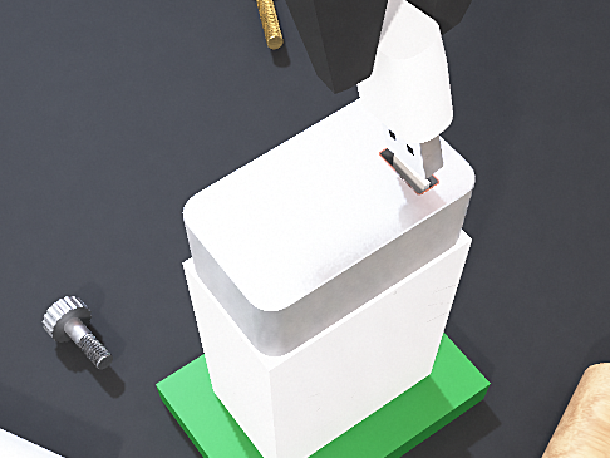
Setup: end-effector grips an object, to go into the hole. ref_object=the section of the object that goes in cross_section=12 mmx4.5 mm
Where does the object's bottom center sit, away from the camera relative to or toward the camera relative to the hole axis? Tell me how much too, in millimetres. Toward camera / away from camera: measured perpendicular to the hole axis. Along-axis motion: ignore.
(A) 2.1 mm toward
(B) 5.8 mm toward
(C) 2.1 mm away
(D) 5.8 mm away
A

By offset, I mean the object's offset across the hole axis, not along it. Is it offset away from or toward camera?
Toward

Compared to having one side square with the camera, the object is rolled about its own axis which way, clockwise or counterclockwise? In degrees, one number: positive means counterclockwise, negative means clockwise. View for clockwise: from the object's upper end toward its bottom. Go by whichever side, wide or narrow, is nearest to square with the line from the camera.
31

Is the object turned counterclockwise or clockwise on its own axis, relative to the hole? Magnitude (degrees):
0°

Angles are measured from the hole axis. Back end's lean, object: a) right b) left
b

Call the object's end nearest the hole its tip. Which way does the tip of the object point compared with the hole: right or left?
Right
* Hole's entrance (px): [408, 167]
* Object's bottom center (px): [415, 156]
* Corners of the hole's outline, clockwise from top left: [379, 153], [398, 141], [438, 182], [419, 194]
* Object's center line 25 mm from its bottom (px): [395, 48]
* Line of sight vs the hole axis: 41°
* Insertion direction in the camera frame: [0.03, 0.37, 0.93]
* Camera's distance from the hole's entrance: 17.3 cm
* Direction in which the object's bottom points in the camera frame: [0.27, 0.40, 0.88]
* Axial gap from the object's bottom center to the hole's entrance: 5.5 mm
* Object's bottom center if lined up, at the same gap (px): [412, 147]
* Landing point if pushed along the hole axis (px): [411, 176]
